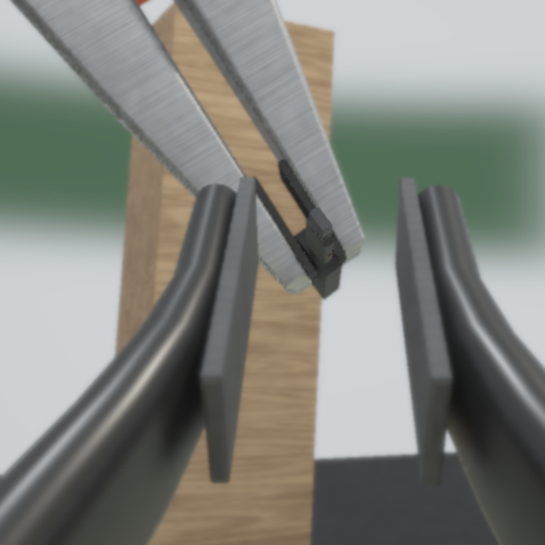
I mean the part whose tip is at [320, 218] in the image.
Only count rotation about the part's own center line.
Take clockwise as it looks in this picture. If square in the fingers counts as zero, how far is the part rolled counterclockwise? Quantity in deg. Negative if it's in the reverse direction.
5
